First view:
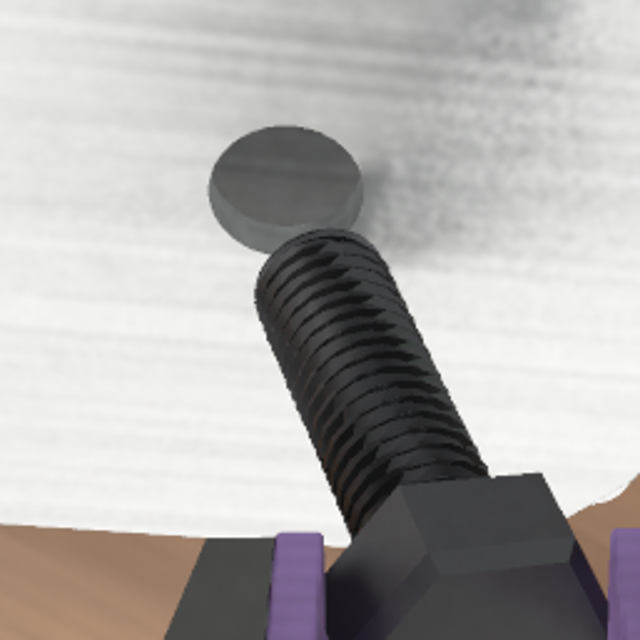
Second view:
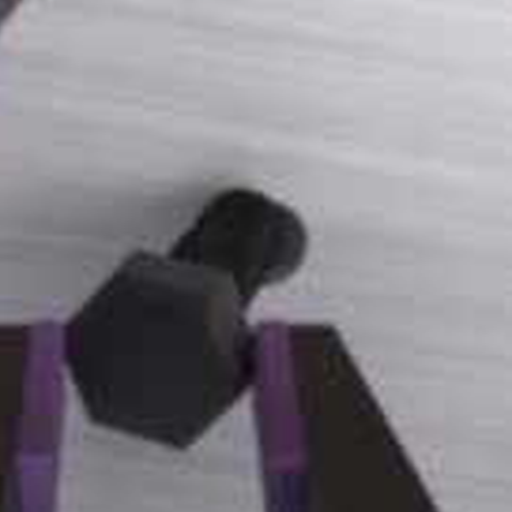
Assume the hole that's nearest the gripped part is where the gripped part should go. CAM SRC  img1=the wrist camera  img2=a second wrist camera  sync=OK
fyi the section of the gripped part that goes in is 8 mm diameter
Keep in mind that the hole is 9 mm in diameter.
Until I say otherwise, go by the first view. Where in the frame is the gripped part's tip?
(318,282)
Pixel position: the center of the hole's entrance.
(286,192)
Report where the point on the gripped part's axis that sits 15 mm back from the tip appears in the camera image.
(393,448)
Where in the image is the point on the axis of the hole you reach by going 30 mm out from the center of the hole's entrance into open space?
(289,549)
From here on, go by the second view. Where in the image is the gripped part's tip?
(245,226)
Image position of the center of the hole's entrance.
(260,243)
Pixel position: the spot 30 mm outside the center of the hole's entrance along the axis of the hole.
(273,393)
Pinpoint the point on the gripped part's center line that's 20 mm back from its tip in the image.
(186,311)
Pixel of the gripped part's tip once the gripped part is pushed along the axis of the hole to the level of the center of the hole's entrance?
(243,210)
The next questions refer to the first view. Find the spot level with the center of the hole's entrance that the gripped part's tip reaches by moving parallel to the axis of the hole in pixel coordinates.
(317,238)
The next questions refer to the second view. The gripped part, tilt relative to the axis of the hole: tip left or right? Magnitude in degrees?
14 degrees right
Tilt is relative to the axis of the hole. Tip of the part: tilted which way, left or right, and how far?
14° to the right
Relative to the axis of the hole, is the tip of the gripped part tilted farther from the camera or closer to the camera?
farther
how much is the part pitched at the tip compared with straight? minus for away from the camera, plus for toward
-3°
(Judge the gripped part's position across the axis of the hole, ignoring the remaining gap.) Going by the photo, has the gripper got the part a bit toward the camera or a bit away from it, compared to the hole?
A bit toward the camera, 3.4 mm.
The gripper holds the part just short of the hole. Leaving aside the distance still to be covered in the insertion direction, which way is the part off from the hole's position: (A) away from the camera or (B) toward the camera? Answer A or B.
B
